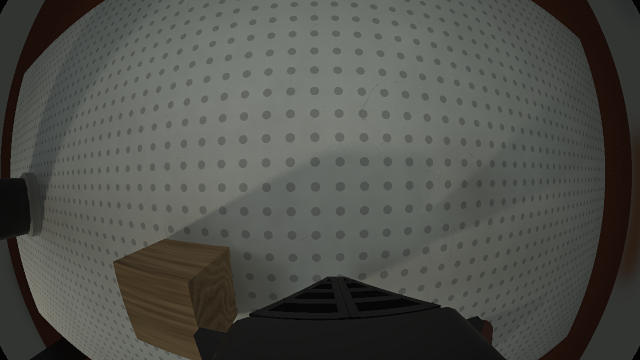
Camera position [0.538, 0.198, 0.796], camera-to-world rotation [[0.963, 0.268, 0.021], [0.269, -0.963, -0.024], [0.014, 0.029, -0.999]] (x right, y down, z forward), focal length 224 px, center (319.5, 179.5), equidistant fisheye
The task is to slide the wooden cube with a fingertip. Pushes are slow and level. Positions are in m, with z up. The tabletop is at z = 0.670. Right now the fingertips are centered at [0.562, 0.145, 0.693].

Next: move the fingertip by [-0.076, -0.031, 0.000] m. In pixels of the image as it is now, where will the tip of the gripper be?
[193, 293]

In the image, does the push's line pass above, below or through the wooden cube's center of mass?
Through it

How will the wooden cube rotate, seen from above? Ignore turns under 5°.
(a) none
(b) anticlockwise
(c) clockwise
a

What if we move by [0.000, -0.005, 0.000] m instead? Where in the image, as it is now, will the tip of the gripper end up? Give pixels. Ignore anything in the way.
[332, 296]
